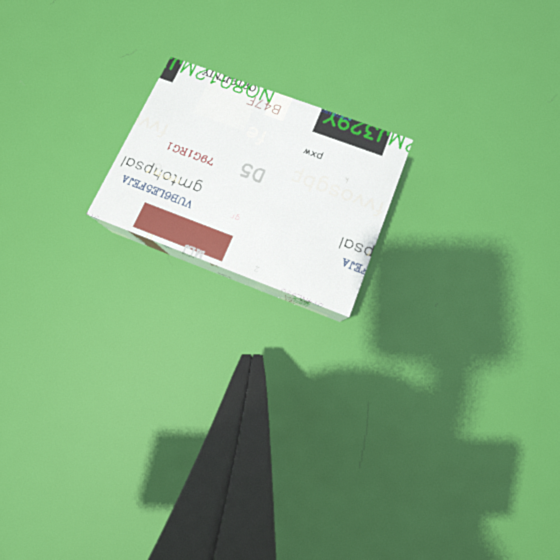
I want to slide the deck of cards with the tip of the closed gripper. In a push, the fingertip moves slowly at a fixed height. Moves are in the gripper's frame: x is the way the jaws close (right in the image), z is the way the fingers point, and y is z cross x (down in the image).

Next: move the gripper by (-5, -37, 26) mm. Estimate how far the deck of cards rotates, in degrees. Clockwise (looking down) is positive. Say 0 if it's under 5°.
0

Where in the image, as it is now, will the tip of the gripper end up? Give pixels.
(243, 239)
